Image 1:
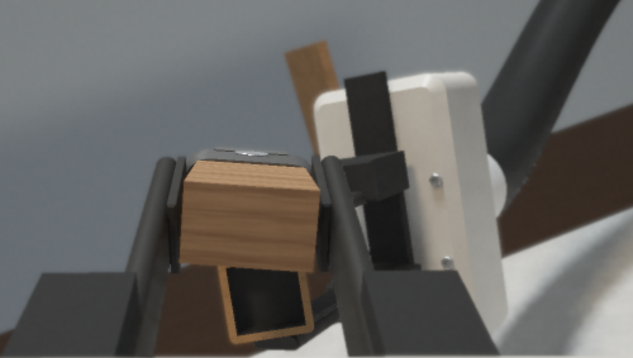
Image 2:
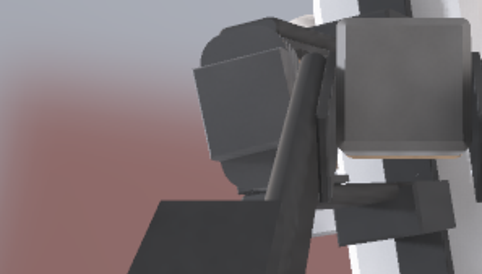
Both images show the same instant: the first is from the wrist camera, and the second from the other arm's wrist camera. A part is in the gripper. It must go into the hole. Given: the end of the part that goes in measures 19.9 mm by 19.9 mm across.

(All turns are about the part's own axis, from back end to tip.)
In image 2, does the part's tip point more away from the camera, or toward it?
toward

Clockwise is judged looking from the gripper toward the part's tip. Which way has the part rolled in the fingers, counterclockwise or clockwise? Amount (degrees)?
4.4° clockwise

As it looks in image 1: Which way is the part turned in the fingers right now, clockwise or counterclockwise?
clockwise
